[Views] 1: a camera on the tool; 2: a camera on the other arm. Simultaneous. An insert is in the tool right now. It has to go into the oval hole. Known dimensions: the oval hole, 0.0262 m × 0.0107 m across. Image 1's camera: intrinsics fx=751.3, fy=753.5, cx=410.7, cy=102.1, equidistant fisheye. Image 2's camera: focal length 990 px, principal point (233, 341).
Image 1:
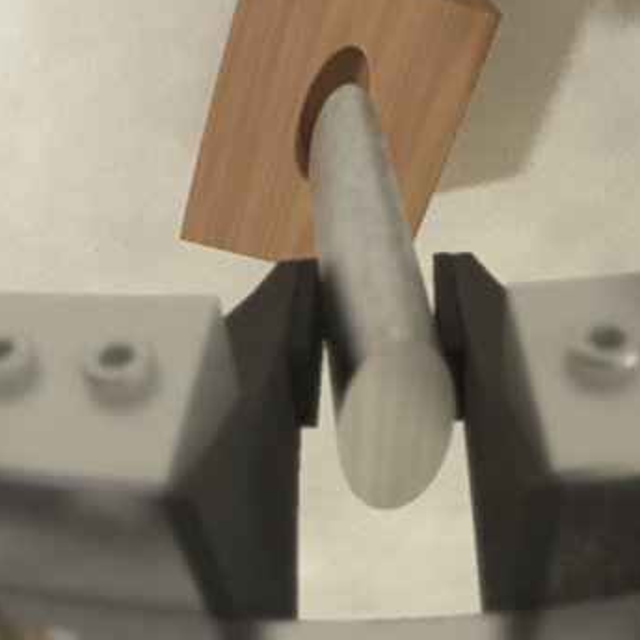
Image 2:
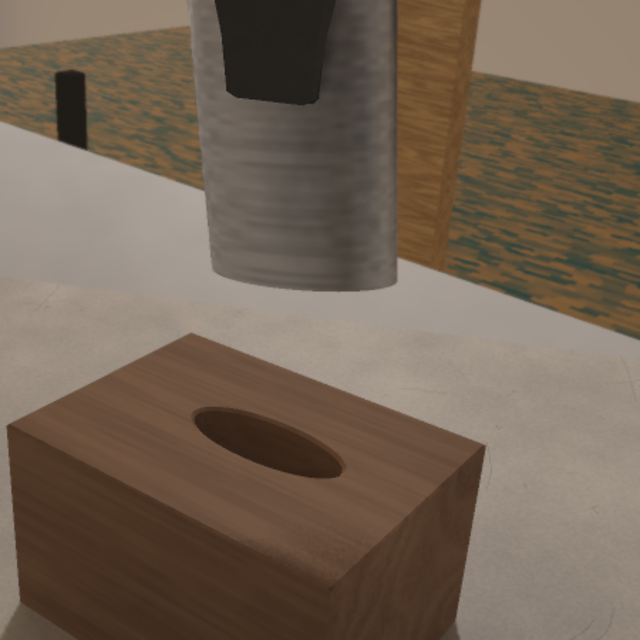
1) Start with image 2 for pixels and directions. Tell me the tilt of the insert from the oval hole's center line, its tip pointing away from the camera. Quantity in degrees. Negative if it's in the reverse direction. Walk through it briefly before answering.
If it were straight, the insert would be seen about 68° from end-on
It's seen about 66° from end-on
Its rear end leans 68 - 66 = 2° toward the camera, so its tip points away from the camera
So: 2
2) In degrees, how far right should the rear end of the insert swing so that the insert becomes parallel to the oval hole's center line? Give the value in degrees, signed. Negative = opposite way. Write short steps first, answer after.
Tip at (302, 273)
20 mm back along its center line: (295, 125)
If it were straight, that would be at (312, 124)
The difference has a component of 17.5 px left
At about 8.05 px/mm, that's 17.5 / 8.05 = 2.2 mm
Its rear end leans asin(2.2 / 20) = 6° that way, so its tip points right
So: 6
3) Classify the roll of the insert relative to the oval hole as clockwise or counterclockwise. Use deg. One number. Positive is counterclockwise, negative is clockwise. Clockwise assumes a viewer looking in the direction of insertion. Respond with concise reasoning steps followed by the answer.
Across its tip, its midline runs from (215, 265) to (394, 281)
Matched to the oval hole, that would run from (228, 256) to (384, 292)
So it's rolled about 16° counterclockwise
So: 16
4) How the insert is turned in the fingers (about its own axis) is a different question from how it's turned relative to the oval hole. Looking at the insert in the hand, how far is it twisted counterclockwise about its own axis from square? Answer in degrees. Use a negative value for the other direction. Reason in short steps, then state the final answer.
Across its tip, its midline runs from (215, 265) to (394, 281)
Square in the fingers, that would run from (212, 269) to (396, 278)
So it's rolled about 6° clockwise
So: -6
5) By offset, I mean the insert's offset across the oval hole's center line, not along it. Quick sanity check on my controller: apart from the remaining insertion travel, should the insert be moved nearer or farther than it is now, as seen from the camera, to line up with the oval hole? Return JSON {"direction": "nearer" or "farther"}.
{"direction": "farther"}
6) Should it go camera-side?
No.
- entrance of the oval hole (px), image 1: (333, 117)
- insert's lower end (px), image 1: (347, 169)
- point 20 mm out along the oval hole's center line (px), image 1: (335, 170)
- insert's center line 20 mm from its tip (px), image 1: (363, 264)
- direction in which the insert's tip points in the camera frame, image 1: [-0.16, -0.46, 0.87]
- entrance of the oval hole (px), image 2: (265, 440)
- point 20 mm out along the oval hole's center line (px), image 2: (272, 318)
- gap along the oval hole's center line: 28.1 mm
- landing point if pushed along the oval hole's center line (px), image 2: (289, 451)
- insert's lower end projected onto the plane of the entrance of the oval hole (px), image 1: (341, 94)
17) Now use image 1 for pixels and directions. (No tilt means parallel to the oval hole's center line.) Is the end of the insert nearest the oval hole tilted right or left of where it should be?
left
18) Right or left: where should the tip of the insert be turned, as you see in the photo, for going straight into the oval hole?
right
